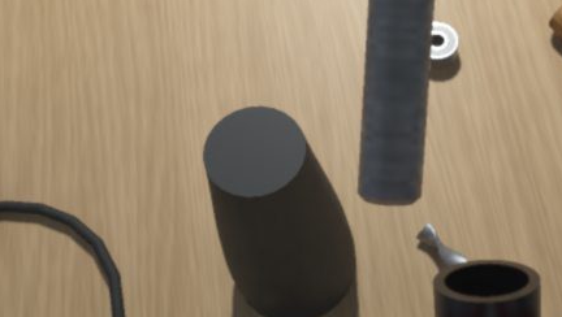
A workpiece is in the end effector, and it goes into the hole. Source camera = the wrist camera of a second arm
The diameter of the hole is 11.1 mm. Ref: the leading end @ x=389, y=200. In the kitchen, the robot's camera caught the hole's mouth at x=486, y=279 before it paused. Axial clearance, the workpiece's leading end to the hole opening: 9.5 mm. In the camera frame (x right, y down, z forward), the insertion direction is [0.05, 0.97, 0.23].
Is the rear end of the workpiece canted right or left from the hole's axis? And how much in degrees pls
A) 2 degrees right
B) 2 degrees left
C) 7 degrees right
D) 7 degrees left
C
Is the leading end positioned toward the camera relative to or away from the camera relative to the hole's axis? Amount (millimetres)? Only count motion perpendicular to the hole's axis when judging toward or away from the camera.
away, 6 mm
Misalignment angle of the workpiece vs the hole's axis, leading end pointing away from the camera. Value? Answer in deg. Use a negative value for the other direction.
-6
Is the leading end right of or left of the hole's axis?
left
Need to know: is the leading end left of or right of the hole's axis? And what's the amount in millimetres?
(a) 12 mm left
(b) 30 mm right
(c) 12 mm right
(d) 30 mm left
a
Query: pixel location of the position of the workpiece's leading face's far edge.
x=389, y=195
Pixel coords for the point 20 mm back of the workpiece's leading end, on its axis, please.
x=398, y=50
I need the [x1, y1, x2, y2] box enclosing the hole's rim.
[444, 263, 529, 297]
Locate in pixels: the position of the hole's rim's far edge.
x=483, y=263
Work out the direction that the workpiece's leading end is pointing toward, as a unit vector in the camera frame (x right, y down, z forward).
[-0.07, 0.99, 0.12]
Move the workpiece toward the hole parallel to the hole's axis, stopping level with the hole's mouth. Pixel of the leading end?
x=393, y=267
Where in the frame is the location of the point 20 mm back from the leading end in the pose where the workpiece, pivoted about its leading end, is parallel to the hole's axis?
x=379, y=51
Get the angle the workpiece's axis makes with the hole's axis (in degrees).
9 degrees
